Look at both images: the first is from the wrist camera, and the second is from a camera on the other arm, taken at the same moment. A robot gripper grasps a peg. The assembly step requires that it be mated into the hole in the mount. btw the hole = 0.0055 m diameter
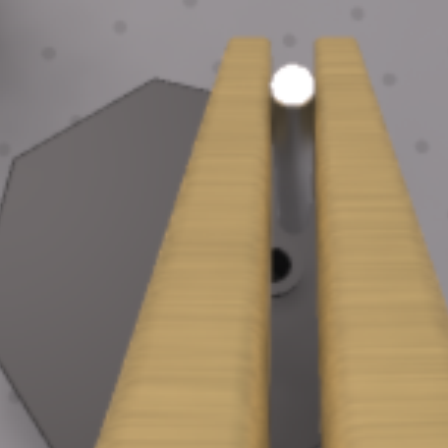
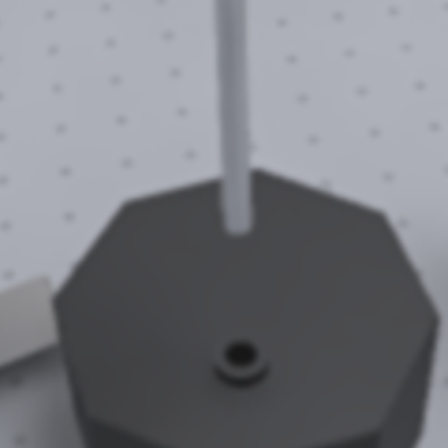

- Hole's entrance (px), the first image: [273, 264]
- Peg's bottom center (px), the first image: [293, 219]
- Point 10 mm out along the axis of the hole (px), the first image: [279, 252]
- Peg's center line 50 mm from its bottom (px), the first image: [293, 123]
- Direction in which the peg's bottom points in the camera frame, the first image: [-0.01, 0.42, 0.91]
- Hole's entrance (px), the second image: [241, 354]
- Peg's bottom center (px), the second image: [237, 225]
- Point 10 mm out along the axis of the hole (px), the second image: [240, 316]
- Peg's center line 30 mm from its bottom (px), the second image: [231, 58]
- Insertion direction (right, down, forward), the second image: [0.03, 0.56, 0.83]
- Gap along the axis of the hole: 31.6 mm
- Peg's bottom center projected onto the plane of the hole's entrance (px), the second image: [241, 354]
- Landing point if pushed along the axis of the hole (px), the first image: [273, 264]
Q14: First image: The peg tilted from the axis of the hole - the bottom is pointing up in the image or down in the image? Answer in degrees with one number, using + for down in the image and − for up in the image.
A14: -2
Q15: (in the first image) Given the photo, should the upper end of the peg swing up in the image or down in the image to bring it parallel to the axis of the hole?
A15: Up
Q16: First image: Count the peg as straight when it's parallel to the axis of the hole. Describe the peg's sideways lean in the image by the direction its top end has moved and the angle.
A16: Left, 6°
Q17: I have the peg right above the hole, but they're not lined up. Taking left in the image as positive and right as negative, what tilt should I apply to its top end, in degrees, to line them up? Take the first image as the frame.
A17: -6°
